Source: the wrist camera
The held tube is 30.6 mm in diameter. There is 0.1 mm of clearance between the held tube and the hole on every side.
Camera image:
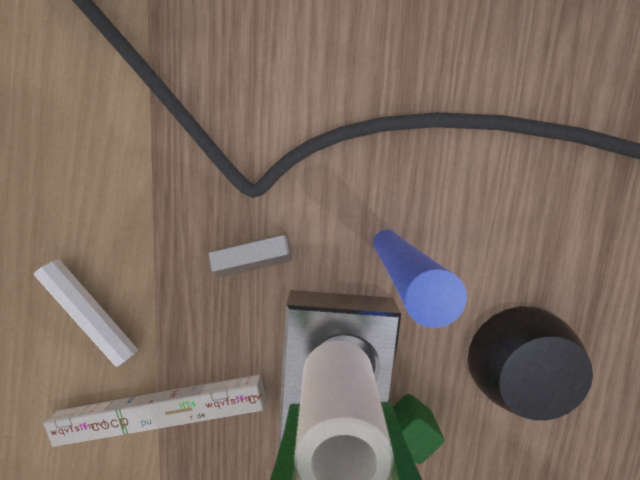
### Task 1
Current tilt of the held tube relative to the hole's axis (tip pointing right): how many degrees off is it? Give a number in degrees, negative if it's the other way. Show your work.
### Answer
Tip at [337, 372]
50 mm back along its center line: [343, 461]
If it were straight, that would be at [343, 461]
The difference has a component of 0.0 px right
At about 3.23 px/mm, that's 0.0 / 3.23 = 0.0 mm
Its back end leans asin(0.0 / 50) = 0° that way
Answer: 0
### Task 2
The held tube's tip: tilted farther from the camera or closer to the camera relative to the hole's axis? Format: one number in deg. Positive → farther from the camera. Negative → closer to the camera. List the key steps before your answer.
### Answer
If it were straight, the held tube would be seen about 31° from end-on
It's seen about 31° from end-on
Its back end leans 31 - 31 = 0°
Answer: 0
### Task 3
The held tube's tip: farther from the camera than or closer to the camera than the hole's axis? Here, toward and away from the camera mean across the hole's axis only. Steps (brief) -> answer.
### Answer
Tip at [337, 372], hole at [344, 367]
Gap along the axis ≈ 11.8 mm
Pushed straight in, it lands at [336, 359]
Its miss has a component of 8.9 px closer to the camera
Scale that way ≈ 1.92 px/mm
Offset = 8.9 / 1.92 = 4.6 mm
Answer: closer
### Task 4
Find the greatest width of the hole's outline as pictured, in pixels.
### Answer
64 px
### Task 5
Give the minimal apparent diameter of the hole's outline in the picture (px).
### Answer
59 px
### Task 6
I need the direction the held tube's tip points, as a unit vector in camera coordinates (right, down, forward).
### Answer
[0.01, -0.19, 0.98]
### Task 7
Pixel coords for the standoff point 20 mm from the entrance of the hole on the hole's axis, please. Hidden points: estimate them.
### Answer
[346, 392]
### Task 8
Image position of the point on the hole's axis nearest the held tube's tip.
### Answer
[345, 381]
